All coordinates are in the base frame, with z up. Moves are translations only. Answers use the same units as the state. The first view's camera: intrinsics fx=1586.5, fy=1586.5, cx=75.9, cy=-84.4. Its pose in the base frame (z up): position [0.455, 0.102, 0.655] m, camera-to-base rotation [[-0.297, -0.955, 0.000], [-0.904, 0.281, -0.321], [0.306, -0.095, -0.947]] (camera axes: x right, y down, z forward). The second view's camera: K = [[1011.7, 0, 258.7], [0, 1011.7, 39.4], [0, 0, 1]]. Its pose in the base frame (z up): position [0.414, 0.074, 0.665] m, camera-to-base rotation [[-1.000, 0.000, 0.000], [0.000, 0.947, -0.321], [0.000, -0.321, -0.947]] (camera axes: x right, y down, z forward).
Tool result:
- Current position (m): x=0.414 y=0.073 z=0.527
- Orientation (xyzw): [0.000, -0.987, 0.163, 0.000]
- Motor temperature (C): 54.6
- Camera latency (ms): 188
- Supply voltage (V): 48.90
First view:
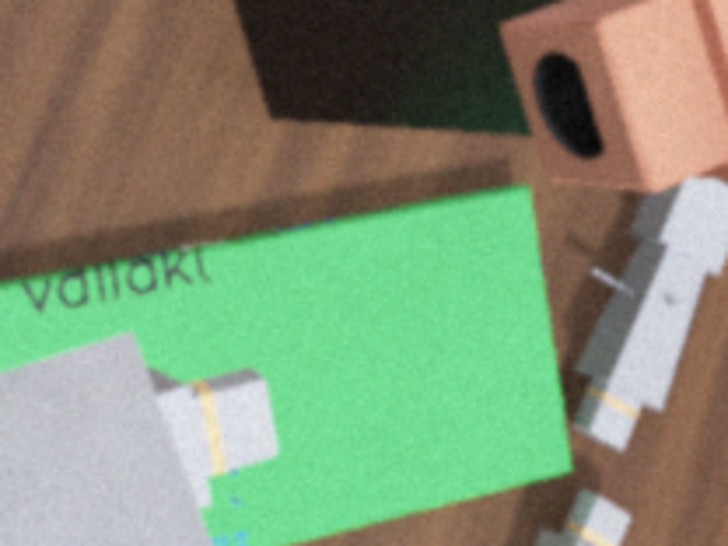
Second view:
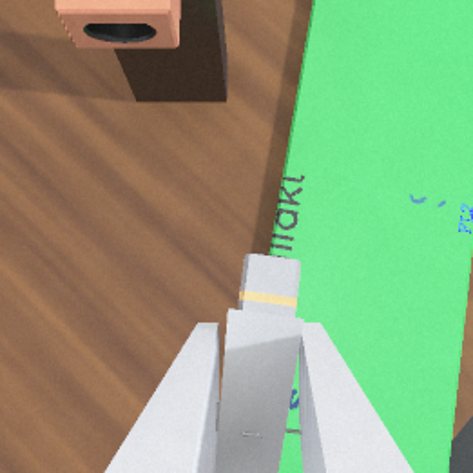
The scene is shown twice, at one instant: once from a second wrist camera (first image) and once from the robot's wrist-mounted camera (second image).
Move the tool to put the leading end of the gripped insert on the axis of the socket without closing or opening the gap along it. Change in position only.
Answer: x=0.018 y=0.000 z=0.018
